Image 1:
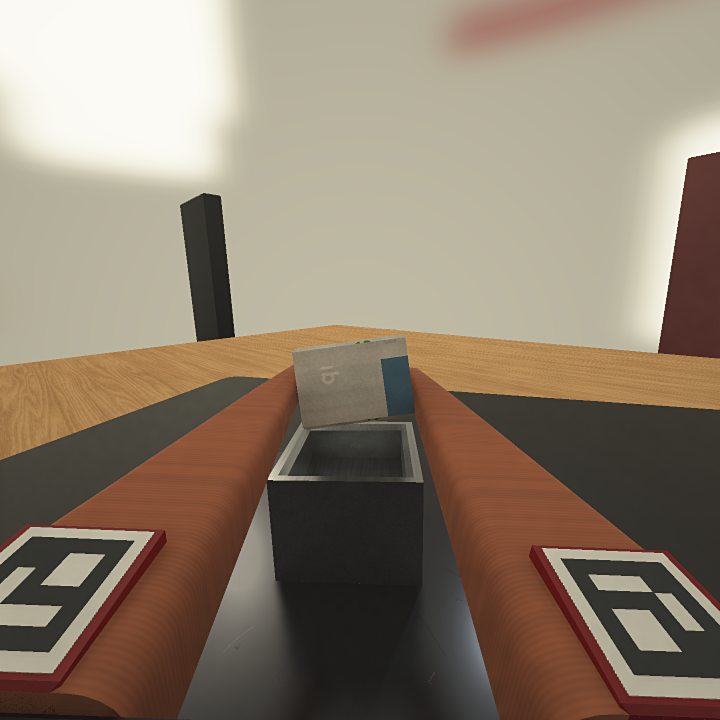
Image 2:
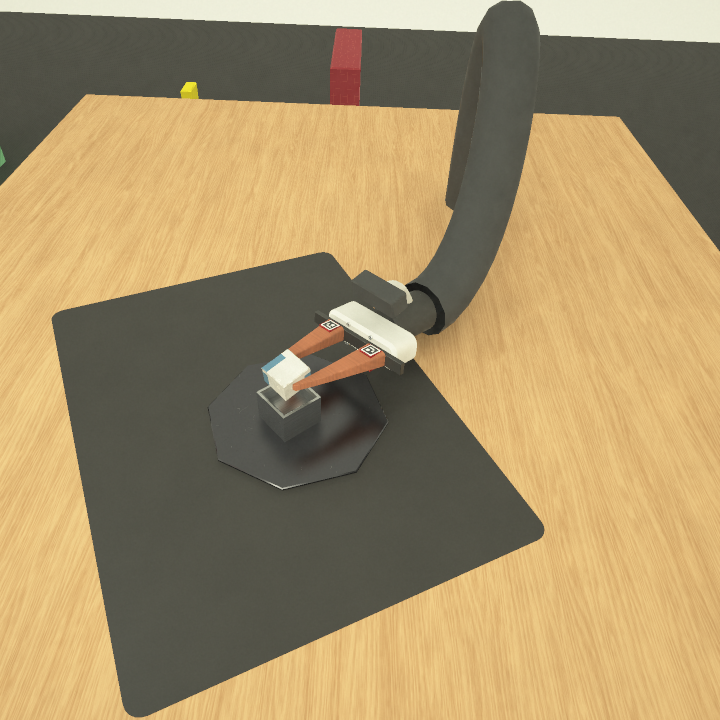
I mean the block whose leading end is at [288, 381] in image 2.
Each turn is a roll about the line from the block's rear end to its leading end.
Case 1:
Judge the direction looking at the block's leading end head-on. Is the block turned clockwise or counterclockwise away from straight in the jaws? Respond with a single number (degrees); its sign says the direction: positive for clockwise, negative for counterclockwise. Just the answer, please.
-1
